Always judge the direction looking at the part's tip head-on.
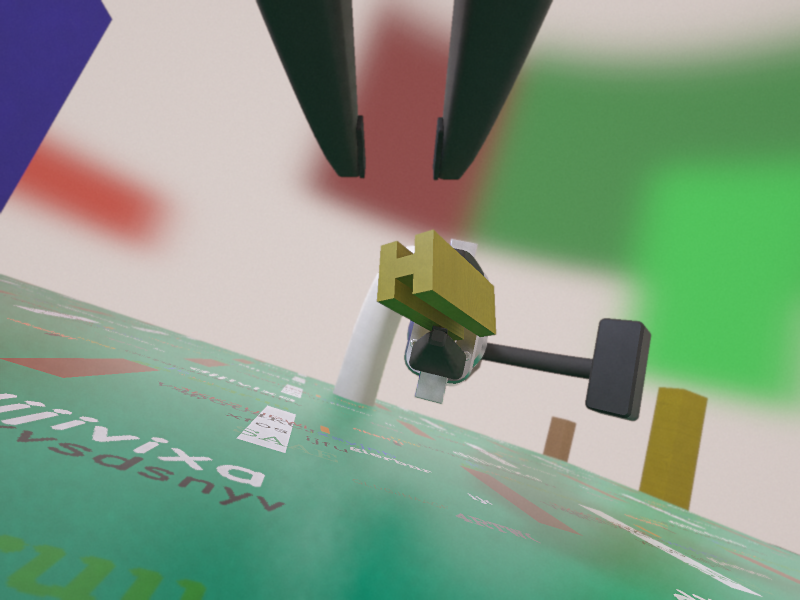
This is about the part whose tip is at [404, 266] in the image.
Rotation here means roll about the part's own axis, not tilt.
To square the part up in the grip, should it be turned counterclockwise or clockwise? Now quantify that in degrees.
15 degrees clockwise
